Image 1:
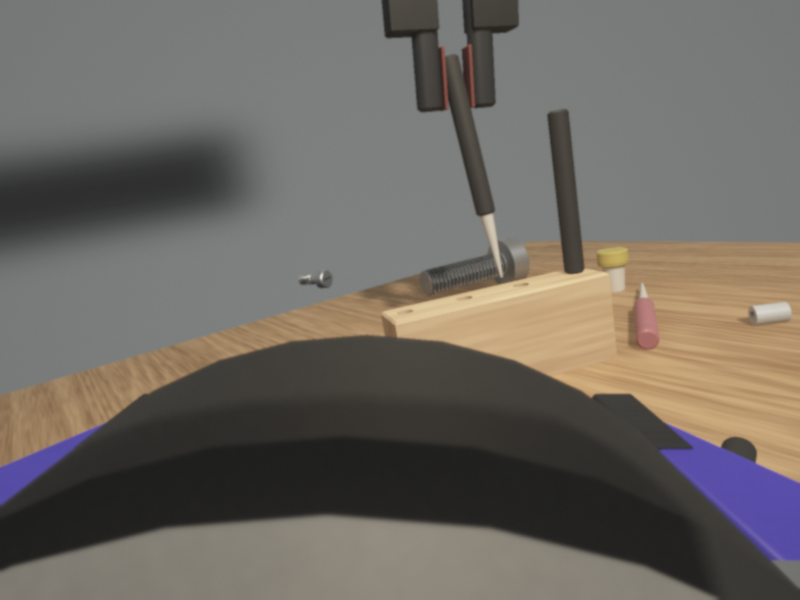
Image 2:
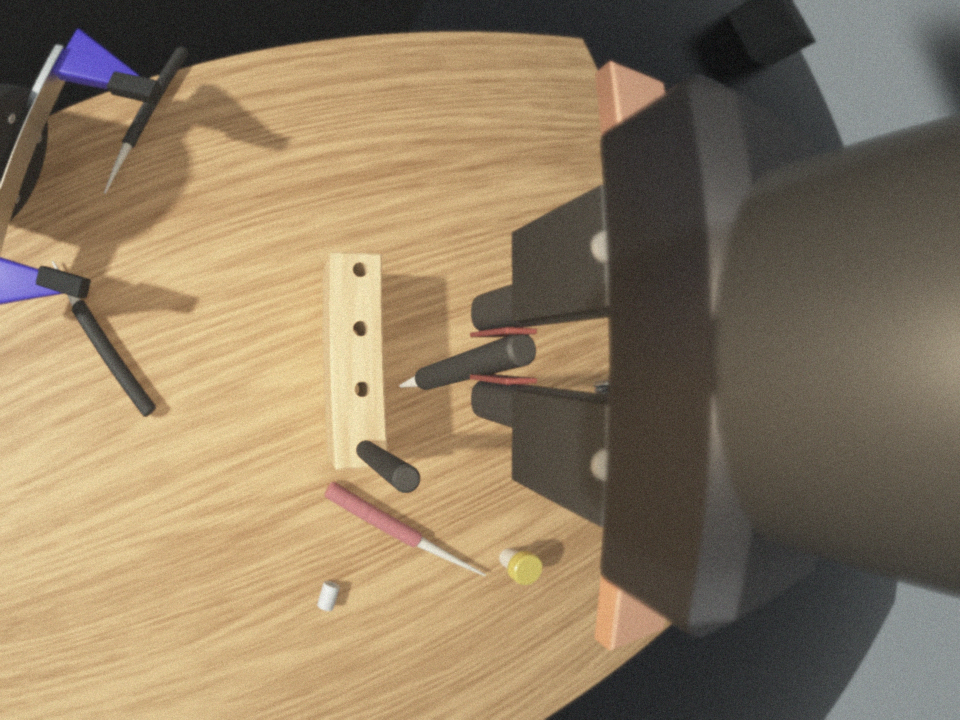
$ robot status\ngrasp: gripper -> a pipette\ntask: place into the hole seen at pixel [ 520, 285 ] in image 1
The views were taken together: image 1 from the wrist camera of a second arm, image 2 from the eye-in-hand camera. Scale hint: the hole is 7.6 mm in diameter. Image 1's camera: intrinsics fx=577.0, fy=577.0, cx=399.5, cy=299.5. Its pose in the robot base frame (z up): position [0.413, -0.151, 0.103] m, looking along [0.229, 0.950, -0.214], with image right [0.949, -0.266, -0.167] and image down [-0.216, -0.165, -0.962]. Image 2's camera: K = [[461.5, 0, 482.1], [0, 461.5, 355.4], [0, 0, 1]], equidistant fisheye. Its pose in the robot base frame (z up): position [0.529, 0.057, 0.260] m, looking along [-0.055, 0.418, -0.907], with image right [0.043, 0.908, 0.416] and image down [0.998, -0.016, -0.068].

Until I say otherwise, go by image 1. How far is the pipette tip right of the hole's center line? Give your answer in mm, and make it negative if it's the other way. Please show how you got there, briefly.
Tip at (501, 277), hole at (520, 285)
Gap along the axis ≈ 1.6 mm
Pushed straight in, it lands at (502, 280)
Its miss has a component of 18.0 px left
Scale that way ≈ 2.09 px/mm
Offset = 18.0 / 2.09 = 8.6 mm
=> -8.6
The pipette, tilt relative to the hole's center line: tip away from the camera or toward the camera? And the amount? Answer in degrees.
toward, 1°
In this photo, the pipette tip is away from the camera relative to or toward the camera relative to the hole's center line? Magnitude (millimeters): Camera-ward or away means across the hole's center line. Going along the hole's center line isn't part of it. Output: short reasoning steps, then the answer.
Tip at (501, 277), hole at (520, 285)
Gap along the axis ≈ 1.6 mm
Pushed straight in, it lands at (502, 280)
Its miss has a component of 7.3 px away from the camera
Scale that way ≈ 0.44 px/mm
Offset = 7.3 / 0.44 = 16.6 mm
=> away, 16.6 mm
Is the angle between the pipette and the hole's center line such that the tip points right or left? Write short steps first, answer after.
Tip at (501, 277)
50 mm back along its center line: (477, 178)
If it were straight, that would be at (488, 176)
The difference has a component of 10.8 px left
At about 2.09 px/mm, that's 10.8 / 2.09 = 5.2 mm
Its rear end leans asin(5.2 / 50) = 6° that way, so its tip points right
=> right
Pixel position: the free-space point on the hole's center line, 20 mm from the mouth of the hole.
(515, 243)
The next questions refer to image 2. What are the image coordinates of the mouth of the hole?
(362, 389)
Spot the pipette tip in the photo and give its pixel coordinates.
(400, 386)
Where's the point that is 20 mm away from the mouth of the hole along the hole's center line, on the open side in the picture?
(370, 389)
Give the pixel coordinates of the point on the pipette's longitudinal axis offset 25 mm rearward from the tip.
(418, 380)
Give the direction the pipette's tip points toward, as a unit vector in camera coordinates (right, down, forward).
[-0.47, 0.15, 0.87]
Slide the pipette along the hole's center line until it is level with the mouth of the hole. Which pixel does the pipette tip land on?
(400, 386)
